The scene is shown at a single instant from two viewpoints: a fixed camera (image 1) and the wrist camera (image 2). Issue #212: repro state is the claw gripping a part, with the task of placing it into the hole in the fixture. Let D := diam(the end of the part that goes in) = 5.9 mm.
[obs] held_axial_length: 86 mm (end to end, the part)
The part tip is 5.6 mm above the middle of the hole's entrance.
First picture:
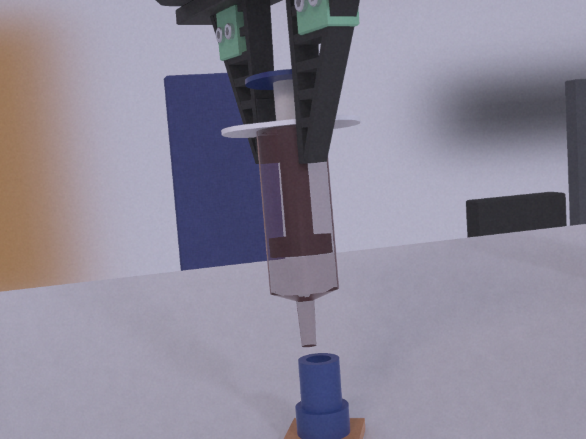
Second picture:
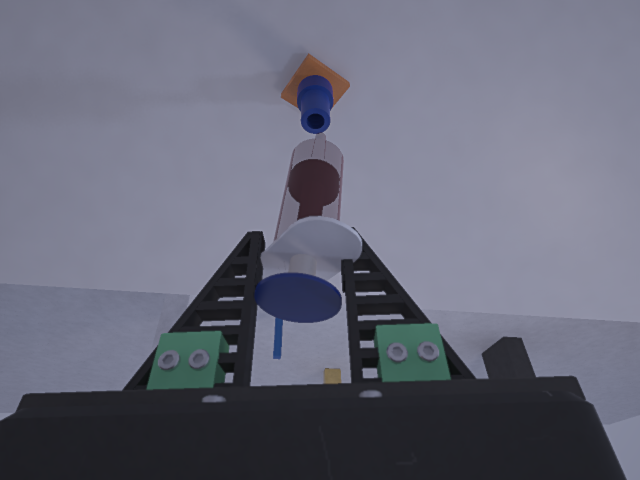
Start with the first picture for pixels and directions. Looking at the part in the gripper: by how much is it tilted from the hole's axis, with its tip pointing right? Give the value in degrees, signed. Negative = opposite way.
1
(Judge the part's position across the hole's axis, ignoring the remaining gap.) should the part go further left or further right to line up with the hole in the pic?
further right
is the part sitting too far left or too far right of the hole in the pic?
too far left
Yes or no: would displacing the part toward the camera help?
No
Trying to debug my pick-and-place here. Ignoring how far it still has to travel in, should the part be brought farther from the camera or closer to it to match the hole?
Farther
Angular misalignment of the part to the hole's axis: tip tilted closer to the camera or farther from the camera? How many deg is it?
closer, 6 degrees
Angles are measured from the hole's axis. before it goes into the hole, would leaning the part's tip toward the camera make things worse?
yes
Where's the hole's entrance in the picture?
(318, 358)
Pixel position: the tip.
(309, 345)
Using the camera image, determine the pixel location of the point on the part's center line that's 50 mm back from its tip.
(295, 189)
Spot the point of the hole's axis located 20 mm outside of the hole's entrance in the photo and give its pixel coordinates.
(314, 298)
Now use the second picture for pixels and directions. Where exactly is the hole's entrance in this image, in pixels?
(315, 121)
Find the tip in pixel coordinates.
(320, 136)
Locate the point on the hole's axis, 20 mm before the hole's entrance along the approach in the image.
(316, 149)
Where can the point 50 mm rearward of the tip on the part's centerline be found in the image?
(309, 216)
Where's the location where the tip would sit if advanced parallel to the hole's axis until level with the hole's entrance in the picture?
(320, 129)
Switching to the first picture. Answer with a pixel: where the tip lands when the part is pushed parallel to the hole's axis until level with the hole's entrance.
(310, 362)
